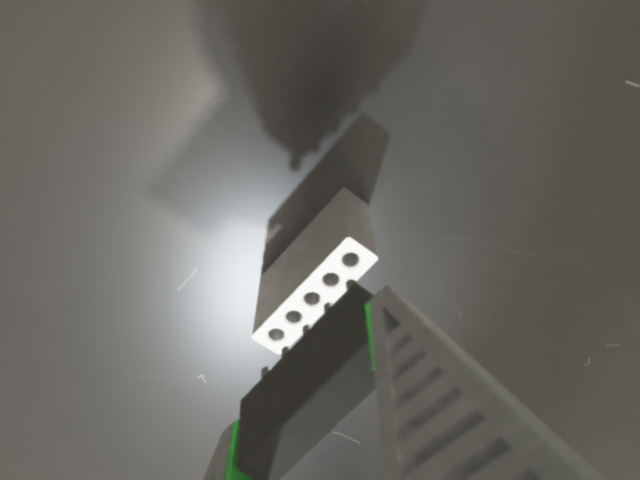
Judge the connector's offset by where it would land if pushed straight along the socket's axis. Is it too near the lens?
Yes

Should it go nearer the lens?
No

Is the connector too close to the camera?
Yes.

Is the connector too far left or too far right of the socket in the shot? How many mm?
Left, 1.0 mm

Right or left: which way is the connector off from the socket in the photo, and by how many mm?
Left, 1.0 mm

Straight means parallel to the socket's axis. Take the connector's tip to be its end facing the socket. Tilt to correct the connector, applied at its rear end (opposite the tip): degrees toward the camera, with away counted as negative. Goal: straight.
-5.5°

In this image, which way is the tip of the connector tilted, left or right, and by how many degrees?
Left, 3.9 degrees

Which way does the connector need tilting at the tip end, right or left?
Right

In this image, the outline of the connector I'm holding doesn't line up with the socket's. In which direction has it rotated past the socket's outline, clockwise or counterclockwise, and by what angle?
Clockwise, 1.6°.
